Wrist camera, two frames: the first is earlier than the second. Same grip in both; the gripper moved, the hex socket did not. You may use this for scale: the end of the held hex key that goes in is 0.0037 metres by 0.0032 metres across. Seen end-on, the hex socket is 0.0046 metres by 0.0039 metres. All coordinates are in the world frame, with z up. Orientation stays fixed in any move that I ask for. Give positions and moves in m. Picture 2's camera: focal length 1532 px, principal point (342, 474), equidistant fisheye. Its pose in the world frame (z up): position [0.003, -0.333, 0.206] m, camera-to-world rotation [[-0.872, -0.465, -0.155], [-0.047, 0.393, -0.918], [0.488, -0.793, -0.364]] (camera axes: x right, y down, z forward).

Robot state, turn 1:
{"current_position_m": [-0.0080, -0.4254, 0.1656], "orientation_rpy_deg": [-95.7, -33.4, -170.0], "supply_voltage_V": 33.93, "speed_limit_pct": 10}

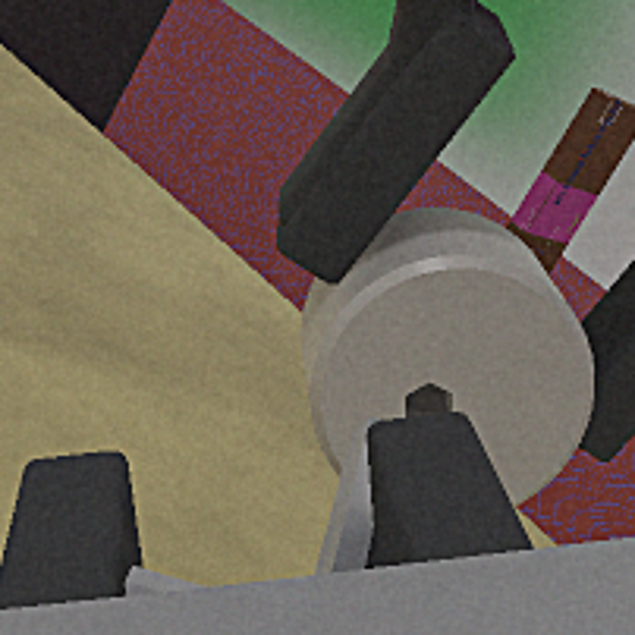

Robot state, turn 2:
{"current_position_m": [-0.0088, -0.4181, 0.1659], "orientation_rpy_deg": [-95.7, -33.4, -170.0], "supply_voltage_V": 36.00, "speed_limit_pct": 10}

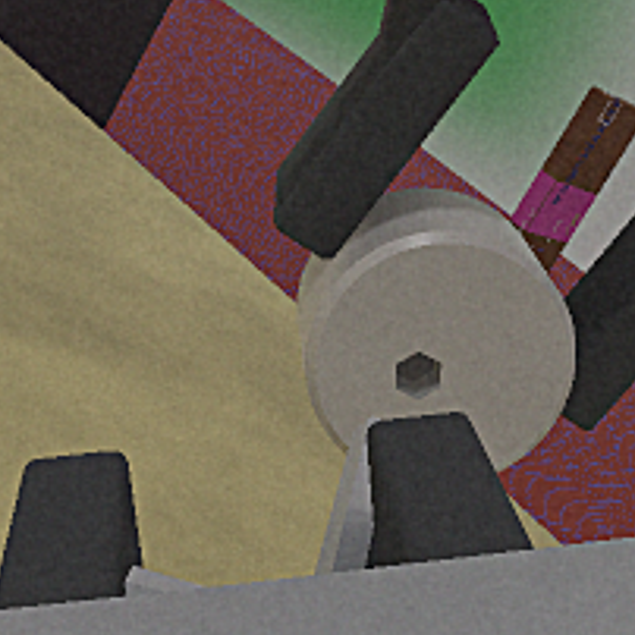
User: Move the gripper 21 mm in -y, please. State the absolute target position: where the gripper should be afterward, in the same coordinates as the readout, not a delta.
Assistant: [-0.0088, -0.4391, 0.1659]
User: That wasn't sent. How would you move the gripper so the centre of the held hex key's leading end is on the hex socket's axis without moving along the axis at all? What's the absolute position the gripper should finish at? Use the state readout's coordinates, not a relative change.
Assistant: [-0.0154, -0.4189, 0.1656]
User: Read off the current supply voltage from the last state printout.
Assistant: 36.00 V
